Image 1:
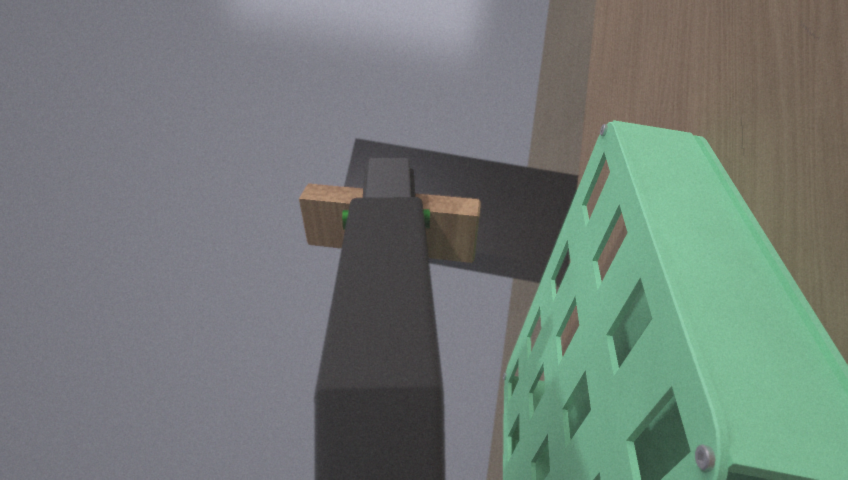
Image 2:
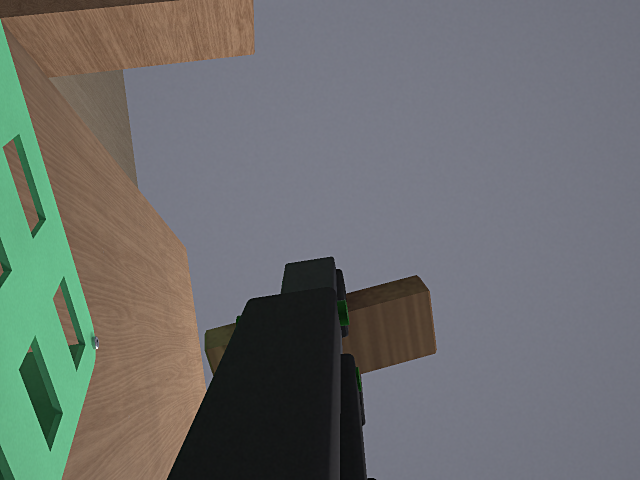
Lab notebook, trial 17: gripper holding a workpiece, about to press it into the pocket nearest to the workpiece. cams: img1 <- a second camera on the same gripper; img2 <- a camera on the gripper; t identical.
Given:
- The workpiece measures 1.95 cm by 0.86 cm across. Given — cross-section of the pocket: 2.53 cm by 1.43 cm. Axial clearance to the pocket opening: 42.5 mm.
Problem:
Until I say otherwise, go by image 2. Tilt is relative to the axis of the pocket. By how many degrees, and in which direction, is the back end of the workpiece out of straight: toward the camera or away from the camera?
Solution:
3°, toward the camera
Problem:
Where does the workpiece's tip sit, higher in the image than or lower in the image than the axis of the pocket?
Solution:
Lower
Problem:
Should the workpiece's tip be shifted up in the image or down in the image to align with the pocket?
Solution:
Up
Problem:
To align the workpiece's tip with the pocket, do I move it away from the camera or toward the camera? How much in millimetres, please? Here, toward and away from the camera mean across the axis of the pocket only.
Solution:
Away, 3.0 mm
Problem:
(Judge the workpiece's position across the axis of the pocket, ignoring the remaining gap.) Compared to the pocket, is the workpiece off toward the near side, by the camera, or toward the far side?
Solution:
Toward the near side, 3.0 mm.
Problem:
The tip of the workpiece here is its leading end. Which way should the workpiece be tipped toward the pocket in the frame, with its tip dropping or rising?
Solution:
rising
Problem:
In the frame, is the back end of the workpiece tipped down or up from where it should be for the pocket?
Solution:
up
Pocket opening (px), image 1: [608, 247]
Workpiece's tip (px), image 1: [477, 232]
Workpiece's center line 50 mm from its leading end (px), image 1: [327, 216]
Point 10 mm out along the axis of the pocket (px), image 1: [577, 242]
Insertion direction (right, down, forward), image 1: [0.98, 0.17, -0.05]
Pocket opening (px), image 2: [42, 393]
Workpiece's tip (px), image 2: [214, 371]
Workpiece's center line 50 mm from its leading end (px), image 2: [402, 320]
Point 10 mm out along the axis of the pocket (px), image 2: [84, 385]
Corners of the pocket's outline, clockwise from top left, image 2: [35, 335], [63, 413], [50, 452], [18, 369]
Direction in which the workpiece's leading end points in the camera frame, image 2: [-0.97, 0.24, -0.09]
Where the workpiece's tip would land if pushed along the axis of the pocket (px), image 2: [39, 403]
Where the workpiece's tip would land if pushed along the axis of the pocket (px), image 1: [610, 255]
